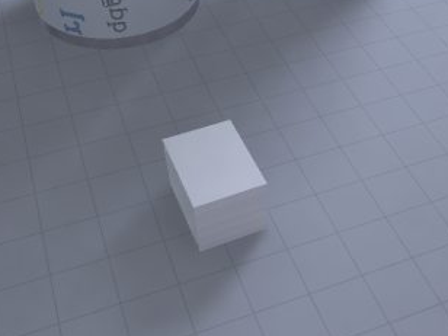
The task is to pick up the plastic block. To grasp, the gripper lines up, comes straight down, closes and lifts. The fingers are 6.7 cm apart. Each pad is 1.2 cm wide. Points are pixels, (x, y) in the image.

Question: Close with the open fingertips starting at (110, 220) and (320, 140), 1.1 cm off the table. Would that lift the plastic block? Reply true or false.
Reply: true
